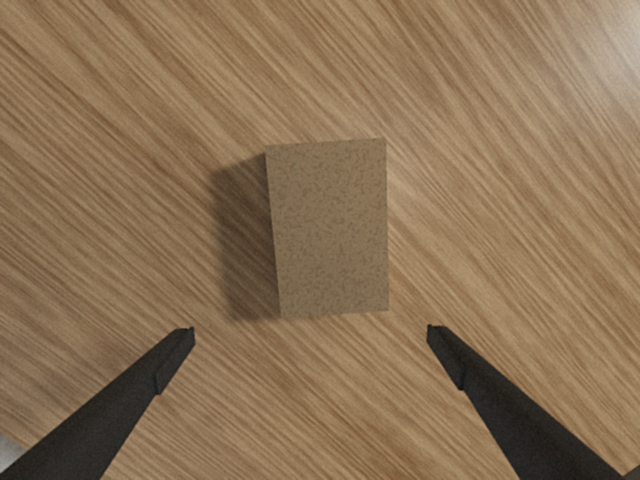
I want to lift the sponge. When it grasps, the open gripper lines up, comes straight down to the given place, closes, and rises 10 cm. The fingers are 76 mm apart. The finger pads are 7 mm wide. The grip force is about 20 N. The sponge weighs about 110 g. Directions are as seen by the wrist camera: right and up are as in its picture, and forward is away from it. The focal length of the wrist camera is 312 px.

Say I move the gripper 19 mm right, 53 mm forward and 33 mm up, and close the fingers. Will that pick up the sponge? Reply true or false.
false

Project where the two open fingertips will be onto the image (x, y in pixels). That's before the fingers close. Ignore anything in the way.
(275, 235) and (427, 234)

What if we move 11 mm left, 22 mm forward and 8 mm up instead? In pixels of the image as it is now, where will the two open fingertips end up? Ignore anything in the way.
(188, 297) and (379, 295)

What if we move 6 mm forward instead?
(202, 330) and (420, 327)

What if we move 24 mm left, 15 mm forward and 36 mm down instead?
(145, 418) and (348, 415)

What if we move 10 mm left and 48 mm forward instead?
(214, 304) and (371, 303)

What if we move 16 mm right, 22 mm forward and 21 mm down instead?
(257, 371) and (447, 369)

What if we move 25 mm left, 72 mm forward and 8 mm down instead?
(202, 310) and (338, 309)

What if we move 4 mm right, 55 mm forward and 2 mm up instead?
(247, 298) and (397, 296)
